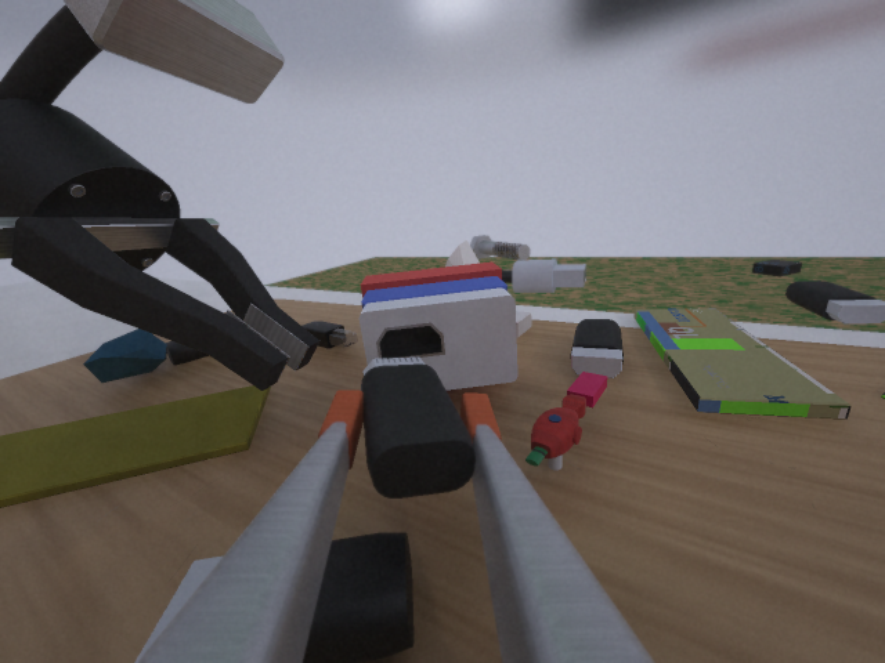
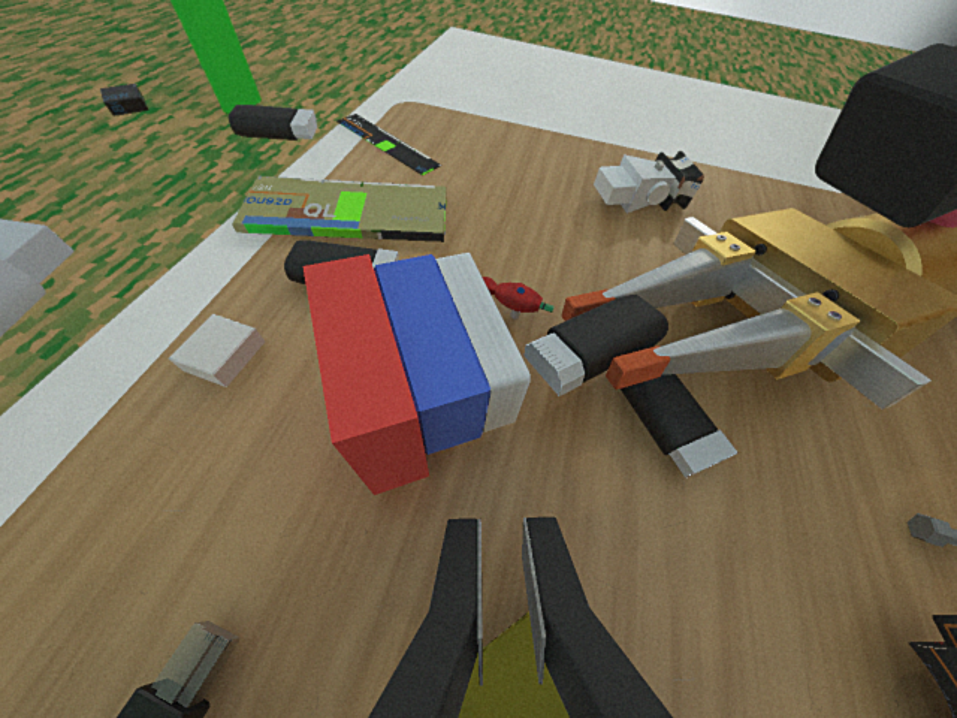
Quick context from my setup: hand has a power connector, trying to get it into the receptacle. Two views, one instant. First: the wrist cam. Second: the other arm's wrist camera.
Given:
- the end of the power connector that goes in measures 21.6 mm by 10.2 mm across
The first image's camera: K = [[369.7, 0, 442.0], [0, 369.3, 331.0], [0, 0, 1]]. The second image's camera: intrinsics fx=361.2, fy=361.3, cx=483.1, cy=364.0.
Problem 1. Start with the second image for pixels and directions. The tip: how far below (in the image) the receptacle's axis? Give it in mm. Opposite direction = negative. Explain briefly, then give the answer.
Tip at (542, 366), receptacle at (504, 356)
Gap along the axis ≈ 13.0 mm
Pushed straight in, it lands at (508, 376)
Its miss has a component of 20.7 px down in the image
Scale that way ≈ 2.94 px/mm
Offset = 20.7 / 2.94 = 7.0 mm
So: 7.0
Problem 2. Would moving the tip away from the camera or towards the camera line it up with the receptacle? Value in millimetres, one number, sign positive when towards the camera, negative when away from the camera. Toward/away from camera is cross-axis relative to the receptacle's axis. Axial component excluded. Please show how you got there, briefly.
The second image: tip at (542, 366), receptacle at (504, 356)
The first image: tip at (396, 371), receptacle at (410, 342)
Let g be the gap along the axis, d the offset away from the second image's camera, and s the offset downward in the second image
s ≈ 7.0 mm
In the second image it looks 11.9 mm out along the axis: 0.95 g - 0.3 d + 0.01 s = 11.9
In the first image it looks 10.0 mm out along the axis: 0.36 g + 0.75 d + 0.55 s = 10.0
Solving: g = 13.1 mm, d = 1.9 mm
So: 1.9
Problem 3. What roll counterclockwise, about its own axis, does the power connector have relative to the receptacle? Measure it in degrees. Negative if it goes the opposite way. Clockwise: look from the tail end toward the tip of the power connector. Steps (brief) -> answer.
Across its tip, its midline runs from (524, 347) to (561, 387)
Matched to the receptacle, that would run from (525, 344) to (560, 390)
So it's rolled about 9° clockwise
So: -9
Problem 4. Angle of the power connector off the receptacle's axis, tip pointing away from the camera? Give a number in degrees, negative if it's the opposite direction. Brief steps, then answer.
Tip at (542, 366)
50 mm back along its center line: (644, 317)
If it were straight, that would be at (658, 332)
The difference has a component of 7.1 px away from the camera
At about 1.81 px/mm, that's 7.1 / 1.81 = 3.9 mm
Its tail end leans asin(3.9 / 50) = 4° that way, so its tip points towards the camera
So: -4
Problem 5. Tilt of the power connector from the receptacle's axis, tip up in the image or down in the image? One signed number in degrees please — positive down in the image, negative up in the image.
8
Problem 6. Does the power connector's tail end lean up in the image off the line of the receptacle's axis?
yes
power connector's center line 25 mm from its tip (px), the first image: (407, 409)
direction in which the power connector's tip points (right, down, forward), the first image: [-0.24, -0.31, 0.92]
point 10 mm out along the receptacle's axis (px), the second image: (530, 348)
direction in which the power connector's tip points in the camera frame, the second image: [-0.86, 0.39, -0.32]
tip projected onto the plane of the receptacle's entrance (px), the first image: (397, 356)
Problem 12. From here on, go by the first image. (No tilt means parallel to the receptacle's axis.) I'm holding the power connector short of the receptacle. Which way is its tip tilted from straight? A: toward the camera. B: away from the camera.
B
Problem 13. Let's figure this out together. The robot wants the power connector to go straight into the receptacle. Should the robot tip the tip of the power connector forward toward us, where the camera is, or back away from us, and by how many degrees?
Forward toward us, 2 degrees.
